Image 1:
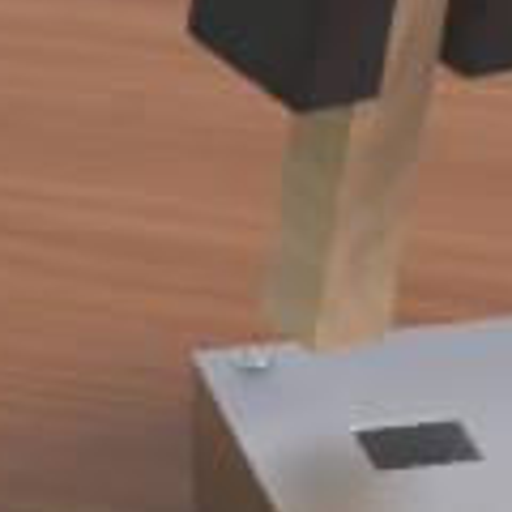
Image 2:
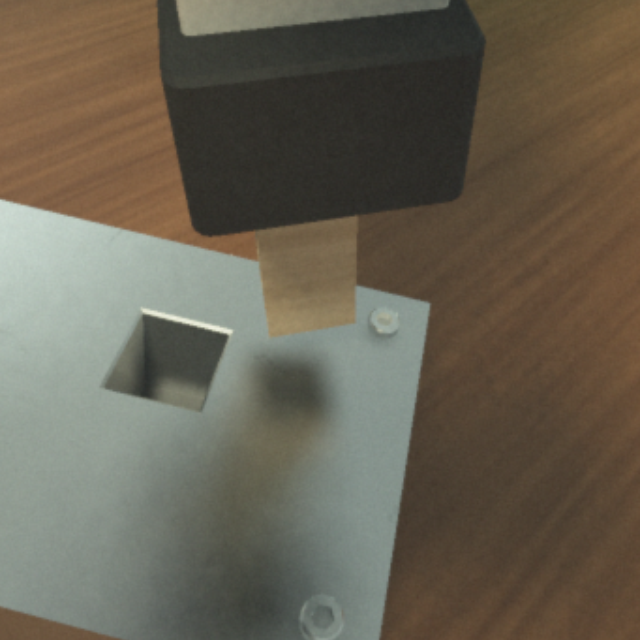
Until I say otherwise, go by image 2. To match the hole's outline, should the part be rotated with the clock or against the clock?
with
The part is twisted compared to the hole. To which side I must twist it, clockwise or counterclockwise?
Clockwise
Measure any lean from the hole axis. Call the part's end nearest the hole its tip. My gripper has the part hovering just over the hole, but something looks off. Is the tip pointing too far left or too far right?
Too far right.
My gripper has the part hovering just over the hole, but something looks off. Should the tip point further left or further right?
Further left.
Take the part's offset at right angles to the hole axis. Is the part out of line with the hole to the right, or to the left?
right
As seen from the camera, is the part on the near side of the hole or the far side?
far
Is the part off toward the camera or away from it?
away
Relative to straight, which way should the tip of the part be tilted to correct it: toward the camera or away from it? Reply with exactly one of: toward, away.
toward
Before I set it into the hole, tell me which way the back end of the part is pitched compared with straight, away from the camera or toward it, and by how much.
Toward the camera by 6°
